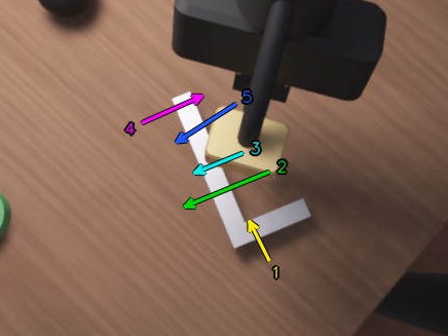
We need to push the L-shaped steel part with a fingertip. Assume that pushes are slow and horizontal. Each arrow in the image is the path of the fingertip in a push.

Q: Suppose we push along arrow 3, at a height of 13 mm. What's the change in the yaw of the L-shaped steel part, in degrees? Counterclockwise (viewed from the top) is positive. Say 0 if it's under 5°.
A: 25
